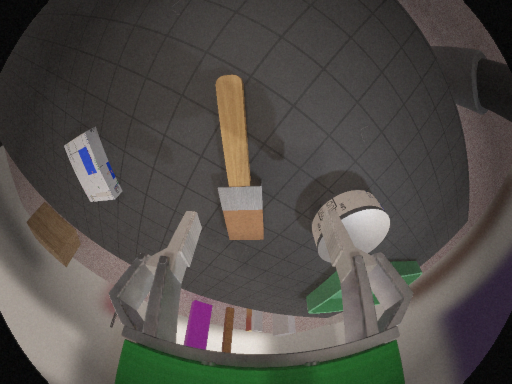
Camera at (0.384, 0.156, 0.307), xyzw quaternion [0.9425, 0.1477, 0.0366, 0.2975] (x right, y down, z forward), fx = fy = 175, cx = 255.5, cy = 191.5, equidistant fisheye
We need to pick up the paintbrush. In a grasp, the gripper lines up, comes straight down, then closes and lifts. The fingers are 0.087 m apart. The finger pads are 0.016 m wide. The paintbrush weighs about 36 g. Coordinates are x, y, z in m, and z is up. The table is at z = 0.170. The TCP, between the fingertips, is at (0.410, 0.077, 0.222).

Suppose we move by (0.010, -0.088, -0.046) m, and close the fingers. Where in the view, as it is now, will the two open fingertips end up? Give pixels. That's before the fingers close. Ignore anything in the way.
(211, 243) and (281, 244)

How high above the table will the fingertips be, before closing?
0.005 m

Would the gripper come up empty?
Yes.

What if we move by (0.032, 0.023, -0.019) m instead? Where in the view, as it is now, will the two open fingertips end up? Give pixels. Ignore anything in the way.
(253, 191) and (360, 190)

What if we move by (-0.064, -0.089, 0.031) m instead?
(131, 279) and (208, 295)

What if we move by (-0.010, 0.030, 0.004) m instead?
(188, 185) and (335, 184)

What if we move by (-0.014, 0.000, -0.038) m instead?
(196, 185) and (296, 184)

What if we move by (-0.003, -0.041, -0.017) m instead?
(197, 236) and (290, 237)

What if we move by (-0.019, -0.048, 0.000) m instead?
(175, 249) and (272, 253)

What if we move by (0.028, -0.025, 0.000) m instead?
(230, 249) and (333, 245)
